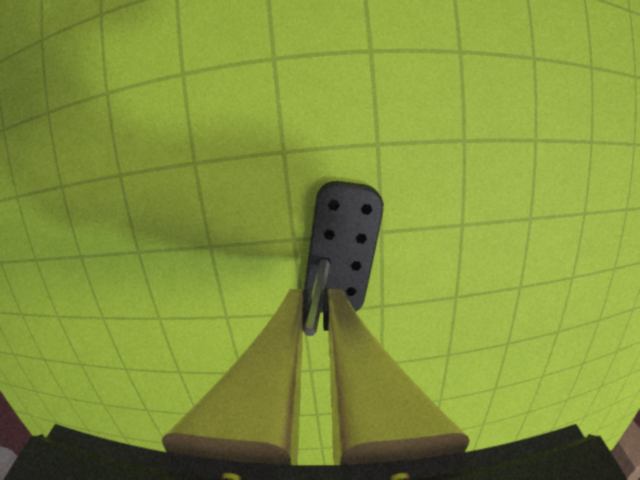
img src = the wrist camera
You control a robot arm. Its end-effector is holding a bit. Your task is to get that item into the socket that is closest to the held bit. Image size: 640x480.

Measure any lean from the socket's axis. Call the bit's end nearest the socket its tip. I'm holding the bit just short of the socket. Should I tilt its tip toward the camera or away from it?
Away from the camera.
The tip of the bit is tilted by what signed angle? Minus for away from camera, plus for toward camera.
+5°
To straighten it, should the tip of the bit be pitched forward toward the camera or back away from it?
The tip should be pitched back away from the camera.
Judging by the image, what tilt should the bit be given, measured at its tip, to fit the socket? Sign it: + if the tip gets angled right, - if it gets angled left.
-8°
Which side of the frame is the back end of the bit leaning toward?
Left
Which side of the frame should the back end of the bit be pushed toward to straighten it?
Right
